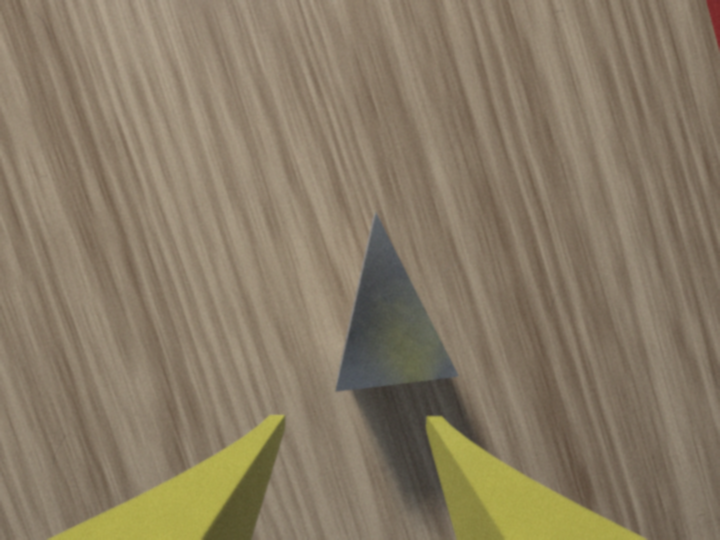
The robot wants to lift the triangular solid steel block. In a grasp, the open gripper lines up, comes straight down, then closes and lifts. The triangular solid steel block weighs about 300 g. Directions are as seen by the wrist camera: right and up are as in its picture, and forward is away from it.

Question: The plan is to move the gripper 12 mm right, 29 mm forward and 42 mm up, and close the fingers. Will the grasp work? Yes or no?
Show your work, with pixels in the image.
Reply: Open fingertips: (331, 278) and (446, 280)
Their height above the table: 16 mm
Way in: clear.
The fingers overlap it by 16 mm from their tips.
Width at the pads: 19 mm
Once gripped, the pads press on it about 20° from head-on.
Weight: about 300 g
Center of mass: (386, 319), 15 mm horizontally from the middle of where it's gripped
The pads can hold that.
Answer: Yes

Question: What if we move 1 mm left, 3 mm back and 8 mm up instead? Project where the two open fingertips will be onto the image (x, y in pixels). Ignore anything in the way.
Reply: (281, 398) and (425, 400)

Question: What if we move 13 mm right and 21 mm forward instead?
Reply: (332, 399) and (453, 401)
